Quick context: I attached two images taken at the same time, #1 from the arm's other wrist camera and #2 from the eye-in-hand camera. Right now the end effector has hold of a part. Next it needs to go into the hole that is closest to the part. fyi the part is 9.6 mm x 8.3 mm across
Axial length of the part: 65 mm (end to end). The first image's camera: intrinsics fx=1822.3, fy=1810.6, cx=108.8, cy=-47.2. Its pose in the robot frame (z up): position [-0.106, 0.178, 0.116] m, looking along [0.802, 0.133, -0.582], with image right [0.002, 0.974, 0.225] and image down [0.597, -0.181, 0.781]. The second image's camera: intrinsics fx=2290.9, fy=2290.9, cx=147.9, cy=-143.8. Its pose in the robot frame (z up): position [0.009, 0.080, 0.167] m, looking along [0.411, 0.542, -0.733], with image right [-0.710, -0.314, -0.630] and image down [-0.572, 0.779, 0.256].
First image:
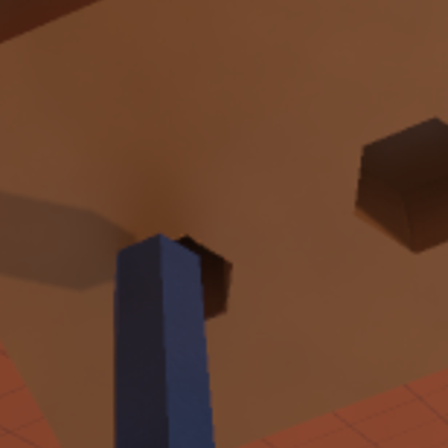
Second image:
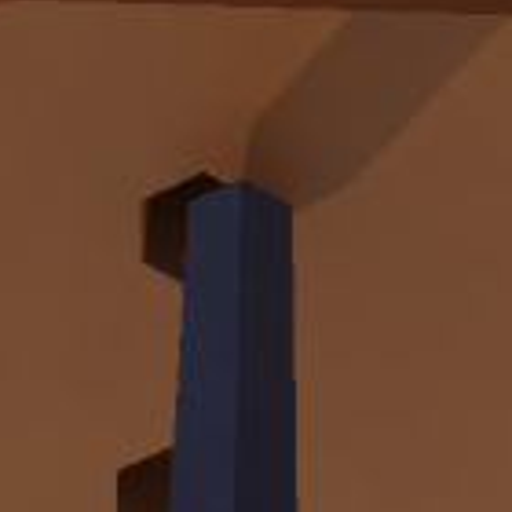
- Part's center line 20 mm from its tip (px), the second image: (236, 376)
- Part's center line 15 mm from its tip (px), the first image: (159, 353)
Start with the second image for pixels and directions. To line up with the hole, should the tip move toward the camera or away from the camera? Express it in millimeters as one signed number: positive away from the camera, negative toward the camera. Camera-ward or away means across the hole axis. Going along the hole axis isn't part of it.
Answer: +1.4
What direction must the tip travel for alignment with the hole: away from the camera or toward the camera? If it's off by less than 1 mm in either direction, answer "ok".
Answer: Away
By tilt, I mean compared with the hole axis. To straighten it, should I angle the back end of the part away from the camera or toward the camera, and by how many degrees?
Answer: Toward the camera, 2 degrees
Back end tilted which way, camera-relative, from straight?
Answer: Away from the camera.
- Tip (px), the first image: (156, 274)
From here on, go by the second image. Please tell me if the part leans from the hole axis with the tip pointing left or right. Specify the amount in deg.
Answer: 0°
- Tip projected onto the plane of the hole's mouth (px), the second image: (239, 219)
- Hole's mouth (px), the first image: (181, 283)
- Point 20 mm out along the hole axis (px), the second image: (197, 368)
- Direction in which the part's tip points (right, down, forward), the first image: [0.01, -0.33, 0.94]
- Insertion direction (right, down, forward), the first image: [0.04, -0.34, 0.94]
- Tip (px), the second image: (239, 230)
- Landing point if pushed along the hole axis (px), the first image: (156, 265)
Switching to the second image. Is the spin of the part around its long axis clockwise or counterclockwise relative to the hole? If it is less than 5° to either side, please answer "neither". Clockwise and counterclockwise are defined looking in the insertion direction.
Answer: neither
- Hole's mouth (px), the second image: (202, 232)
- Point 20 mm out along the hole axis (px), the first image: (179, 393)
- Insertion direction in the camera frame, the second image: [0.04, -0.34, 0.94]
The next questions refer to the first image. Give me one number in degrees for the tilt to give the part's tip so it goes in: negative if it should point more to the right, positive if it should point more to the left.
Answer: -2°
